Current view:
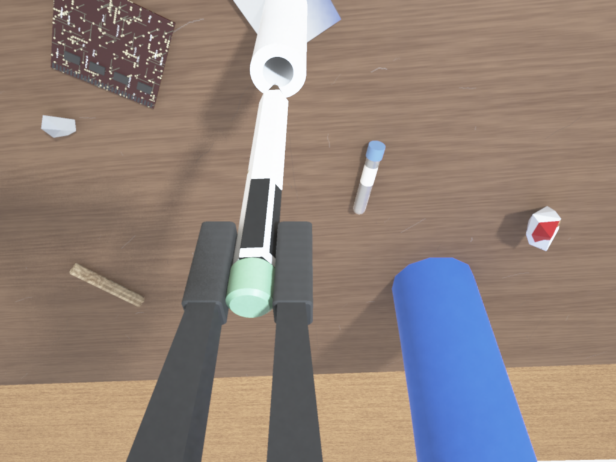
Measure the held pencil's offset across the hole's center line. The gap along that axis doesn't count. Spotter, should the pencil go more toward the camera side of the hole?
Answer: Yes
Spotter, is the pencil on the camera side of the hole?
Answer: No
